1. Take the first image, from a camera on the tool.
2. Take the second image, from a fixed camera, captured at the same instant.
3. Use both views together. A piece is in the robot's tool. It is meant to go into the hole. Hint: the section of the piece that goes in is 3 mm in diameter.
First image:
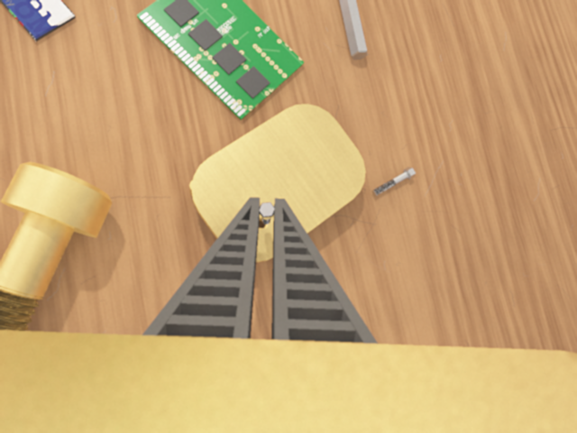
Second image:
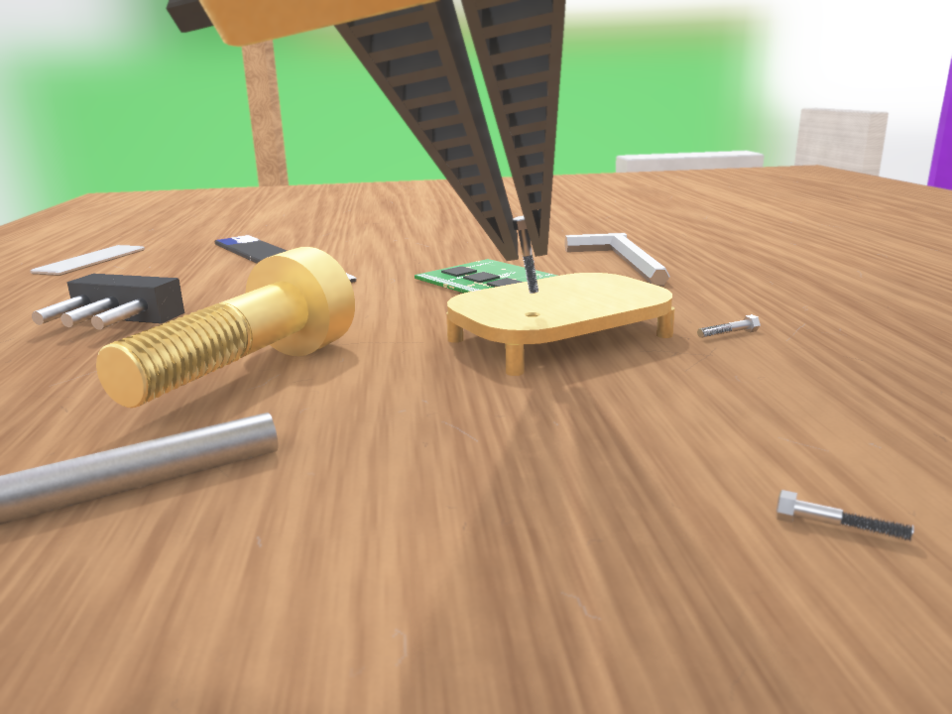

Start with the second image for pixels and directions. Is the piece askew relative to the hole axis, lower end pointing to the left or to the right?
Right

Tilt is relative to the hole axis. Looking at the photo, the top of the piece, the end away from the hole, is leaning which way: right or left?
left

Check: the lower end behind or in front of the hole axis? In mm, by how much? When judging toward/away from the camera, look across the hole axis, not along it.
In front, 0.1 mm

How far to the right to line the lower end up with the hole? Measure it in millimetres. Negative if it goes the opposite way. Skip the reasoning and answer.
-0.5
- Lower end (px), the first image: [266, 220]
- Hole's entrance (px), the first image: [262, 223]
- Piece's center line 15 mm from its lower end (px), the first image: [266, 213]
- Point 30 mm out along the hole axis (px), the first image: [278, 206]
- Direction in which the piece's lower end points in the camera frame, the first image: [-0.04, 0.16, 0.99]
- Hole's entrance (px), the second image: [532, 314]
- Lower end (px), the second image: [534, 292]
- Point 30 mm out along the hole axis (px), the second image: [532, 208]
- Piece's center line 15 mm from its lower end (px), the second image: [525, 240]
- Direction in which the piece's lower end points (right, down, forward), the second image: [0.19, 0.92, 0.35]
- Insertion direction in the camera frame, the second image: [0.03, 0.94, 0.35]
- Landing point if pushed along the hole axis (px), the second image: [534, 314]
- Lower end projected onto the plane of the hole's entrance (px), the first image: [263, 223]
